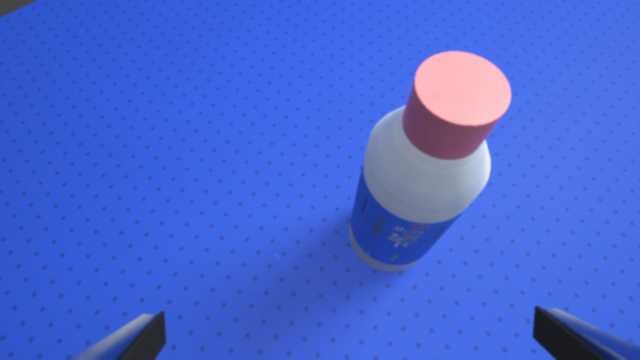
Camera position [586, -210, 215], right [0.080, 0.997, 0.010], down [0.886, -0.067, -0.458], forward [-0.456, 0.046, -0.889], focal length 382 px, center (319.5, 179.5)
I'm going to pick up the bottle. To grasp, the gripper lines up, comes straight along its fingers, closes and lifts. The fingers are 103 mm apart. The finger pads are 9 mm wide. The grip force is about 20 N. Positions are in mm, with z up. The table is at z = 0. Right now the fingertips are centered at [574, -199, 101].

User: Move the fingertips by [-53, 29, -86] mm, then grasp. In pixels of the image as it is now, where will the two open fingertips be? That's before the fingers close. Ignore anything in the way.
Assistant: [284, 236] and [472, 234]

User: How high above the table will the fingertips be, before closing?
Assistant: 15 mm

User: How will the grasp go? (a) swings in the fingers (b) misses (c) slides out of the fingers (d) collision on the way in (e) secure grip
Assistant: e

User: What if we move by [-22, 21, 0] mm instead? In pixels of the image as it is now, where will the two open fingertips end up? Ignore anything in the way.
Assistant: [242, 246] and [575, 242]

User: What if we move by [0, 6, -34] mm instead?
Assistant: [216, 336] and [501, 332]
